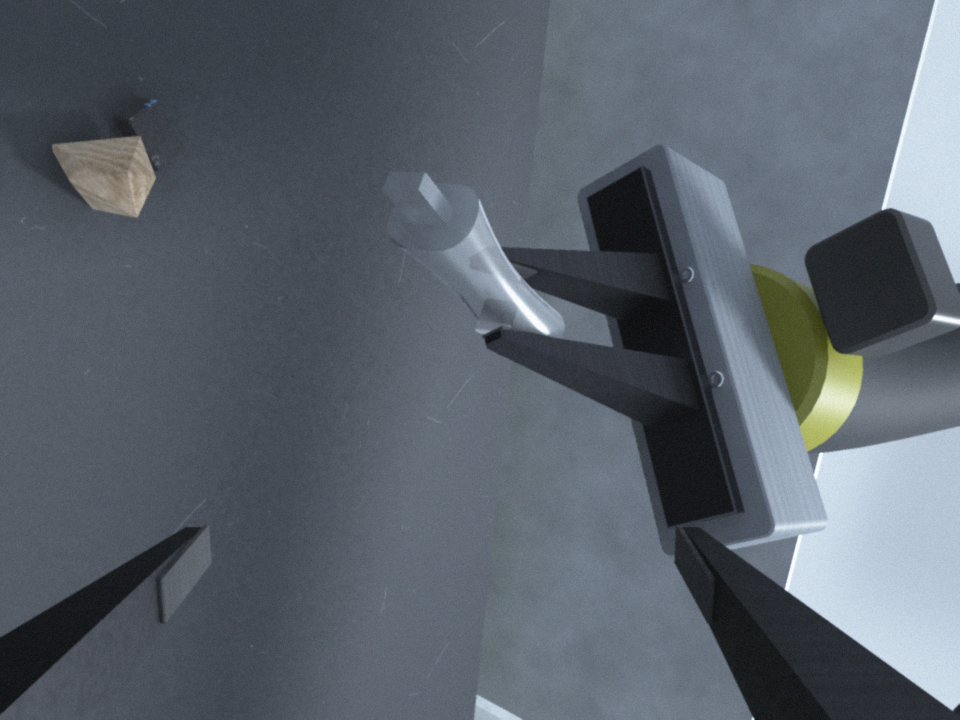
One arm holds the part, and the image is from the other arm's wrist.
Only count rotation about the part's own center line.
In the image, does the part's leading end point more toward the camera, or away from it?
toward
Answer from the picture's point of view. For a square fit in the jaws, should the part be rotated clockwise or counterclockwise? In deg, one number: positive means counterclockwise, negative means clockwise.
26
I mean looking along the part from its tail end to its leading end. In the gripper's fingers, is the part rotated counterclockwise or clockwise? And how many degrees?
26° counterclockwise
